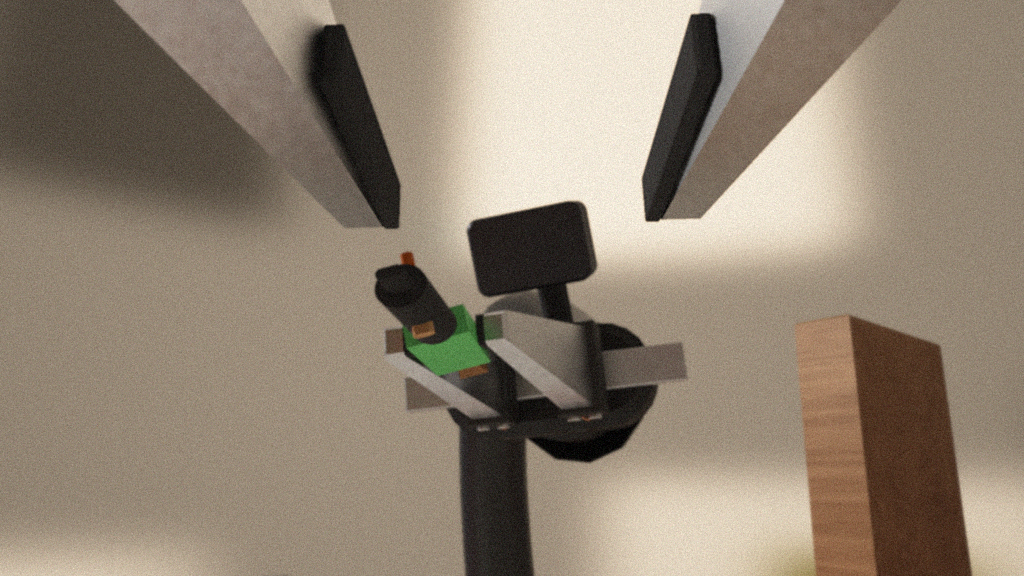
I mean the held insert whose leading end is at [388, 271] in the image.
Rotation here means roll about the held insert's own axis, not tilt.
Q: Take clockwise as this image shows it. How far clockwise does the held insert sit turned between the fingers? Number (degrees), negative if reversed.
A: -10
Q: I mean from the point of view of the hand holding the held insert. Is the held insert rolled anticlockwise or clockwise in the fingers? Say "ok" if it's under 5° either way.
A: Clockwise
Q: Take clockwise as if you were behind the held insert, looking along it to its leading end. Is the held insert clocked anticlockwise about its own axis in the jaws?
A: No
